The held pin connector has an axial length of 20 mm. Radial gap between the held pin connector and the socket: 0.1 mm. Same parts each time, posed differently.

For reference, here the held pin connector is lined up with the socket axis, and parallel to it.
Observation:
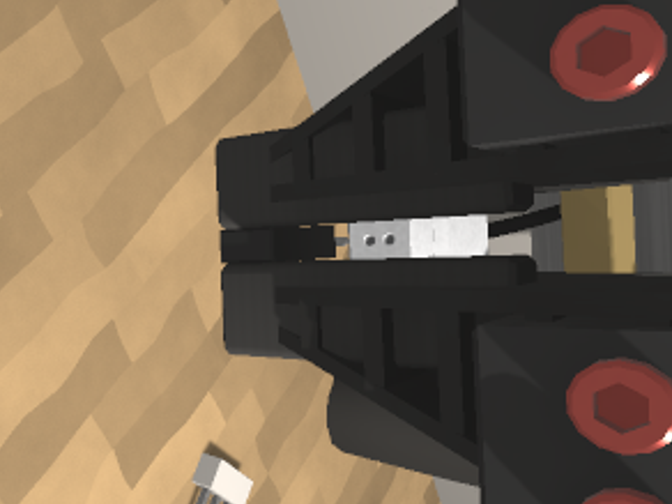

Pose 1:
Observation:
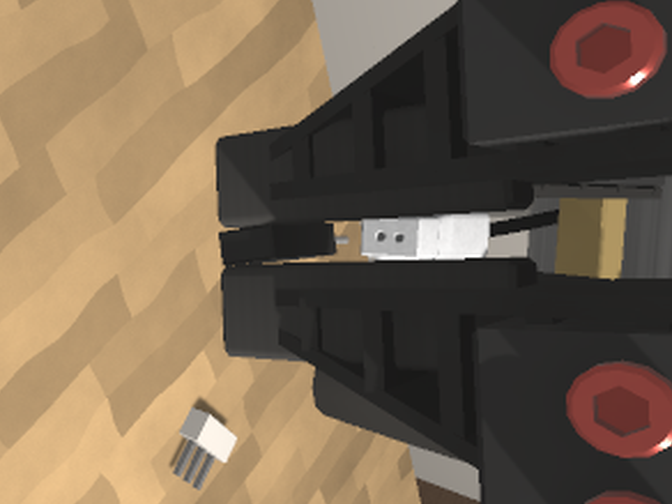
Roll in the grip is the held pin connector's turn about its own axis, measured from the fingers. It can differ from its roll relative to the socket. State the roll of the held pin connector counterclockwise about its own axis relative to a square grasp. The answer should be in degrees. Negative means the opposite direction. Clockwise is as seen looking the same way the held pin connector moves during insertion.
5

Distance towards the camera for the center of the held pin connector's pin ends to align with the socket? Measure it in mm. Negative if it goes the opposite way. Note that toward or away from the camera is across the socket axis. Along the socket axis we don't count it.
-2.9

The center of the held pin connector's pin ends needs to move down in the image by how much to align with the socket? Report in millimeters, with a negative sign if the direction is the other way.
-0.3

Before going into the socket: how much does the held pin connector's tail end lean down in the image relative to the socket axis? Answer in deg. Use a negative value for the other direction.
0

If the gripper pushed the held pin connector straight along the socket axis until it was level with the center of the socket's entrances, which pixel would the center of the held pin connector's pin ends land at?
(410, 237)

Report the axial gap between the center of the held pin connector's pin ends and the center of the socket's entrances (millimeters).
24.2 mm

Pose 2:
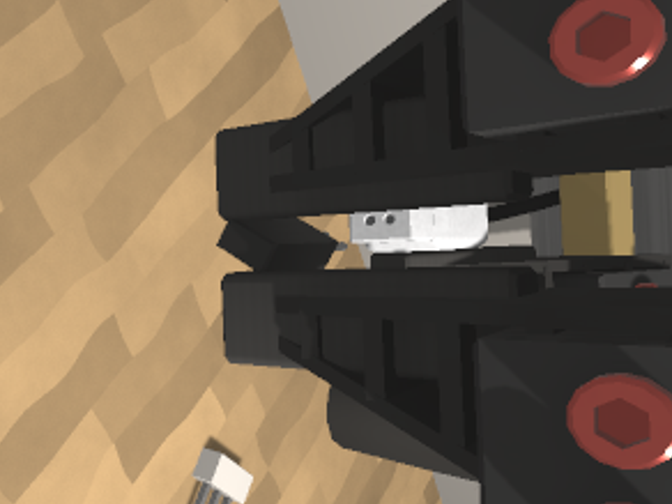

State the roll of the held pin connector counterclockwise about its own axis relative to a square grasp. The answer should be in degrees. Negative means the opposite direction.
-32

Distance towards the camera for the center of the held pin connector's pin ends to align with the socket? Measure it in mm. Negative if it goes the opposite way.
-0.3

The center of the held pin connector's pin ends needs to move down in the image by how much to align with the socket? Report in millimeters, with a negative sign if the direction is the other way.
-2.6

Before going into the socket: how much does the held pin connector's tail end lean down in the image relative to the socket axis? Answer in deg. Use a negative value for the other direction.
0

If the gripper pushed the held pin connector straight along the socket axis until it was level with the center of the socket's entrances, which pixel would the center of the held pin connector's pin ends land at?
(382, 239)

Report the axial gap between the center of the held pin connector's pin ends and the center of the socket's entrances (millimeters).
14.2 mm

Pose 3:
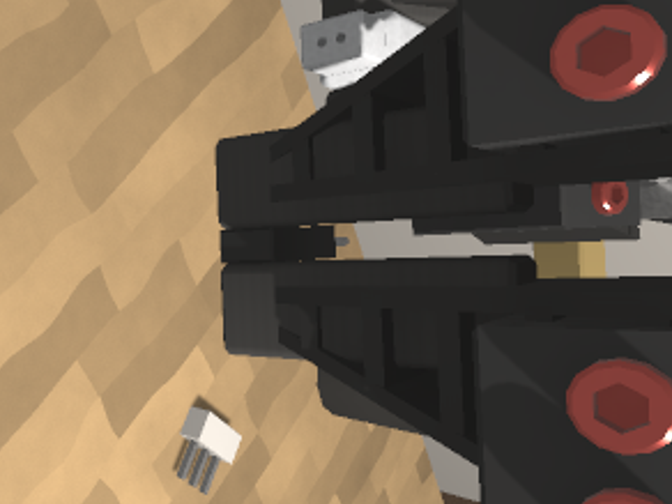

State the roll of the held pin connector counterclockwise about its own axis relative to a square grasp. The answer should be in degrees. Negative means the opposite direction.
0

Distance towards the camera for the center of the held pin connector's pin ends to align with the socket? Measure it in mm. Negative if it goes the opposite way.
-11.0

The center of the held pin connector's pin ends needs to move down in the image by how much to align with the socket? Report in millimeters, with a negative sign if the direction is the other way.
-24.2

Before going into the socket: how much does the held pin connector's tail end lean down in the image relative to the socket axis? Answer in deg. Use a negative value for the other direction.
0

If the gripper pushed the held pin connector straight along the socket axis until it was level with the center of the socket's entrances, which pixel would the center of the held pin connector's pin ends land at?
(365, 240)

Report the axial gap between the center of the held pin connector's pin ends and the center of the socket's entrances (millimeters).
8.7 mm

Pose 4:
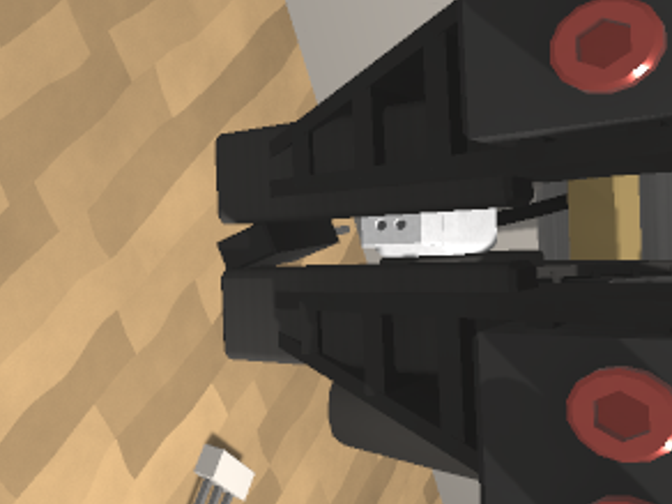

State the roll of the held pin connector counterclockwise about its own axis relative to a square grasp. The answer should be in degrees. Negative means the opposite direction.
19

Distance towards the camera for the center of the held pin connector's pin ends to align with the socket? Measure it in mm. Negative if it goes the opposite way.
0.0

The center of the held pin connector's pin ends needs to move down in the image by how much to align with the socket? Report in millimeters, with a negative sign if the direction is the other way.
-1.0

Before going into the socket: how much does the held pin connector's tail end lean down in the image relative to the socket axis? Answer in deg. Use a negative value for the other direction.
3

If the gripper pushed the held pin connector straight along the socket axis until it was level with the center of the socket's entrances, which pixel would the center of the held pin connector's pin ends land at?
(390, 232)

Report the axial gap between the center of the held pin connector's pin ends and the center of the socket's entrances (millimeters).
16.4 mm

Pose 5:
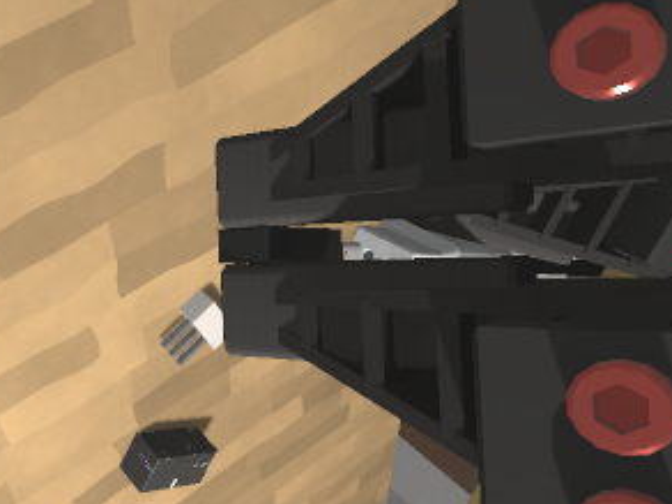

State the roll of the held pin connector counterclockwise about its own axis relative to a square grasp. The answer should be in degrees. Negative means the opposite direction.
0

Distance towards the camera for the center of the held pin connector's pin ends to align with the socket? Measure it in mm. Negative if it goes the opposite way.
-0.7

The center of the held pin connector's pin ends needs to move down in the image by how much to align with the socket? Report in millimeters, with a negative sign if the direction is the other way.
1.4

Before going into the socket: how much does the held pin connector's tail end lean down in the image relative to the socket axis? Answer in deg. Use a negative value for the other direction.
1

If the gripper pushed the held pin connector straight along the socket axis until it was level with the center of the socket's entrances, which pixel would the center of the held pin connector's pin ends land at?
(382, 248)

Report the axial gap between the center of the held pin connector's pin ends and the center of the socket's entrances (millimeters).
8.4 mm

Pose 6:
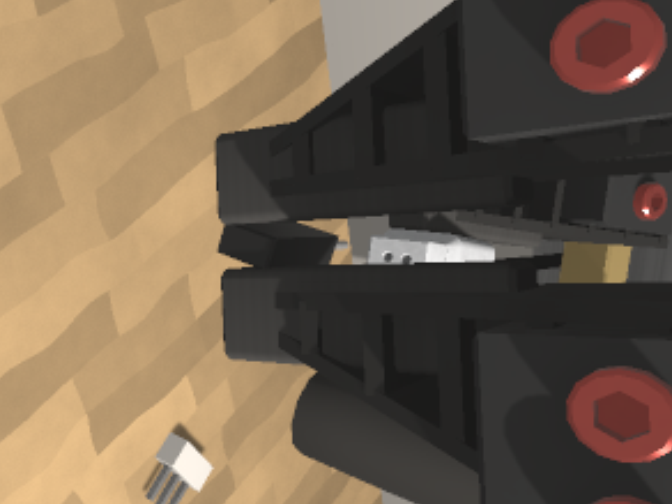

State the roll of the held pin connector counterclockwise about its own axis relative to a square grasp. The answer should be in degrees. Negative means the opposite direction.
-21

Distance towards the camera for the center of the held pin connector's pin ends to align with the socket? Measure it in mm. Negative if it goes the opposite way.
-1.4

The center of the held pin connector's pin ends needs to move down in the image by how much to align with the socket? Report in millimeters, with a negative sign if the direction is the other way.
1.0

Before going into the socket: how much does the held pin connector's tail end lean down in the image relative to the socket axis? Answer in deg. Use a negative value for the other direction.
5

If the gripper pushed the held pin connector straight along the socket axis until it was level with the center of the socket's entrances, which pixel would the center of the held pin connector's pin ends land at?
(407, 252)

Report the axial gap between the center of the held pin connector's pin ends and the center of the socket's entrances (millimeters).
24.0 mm
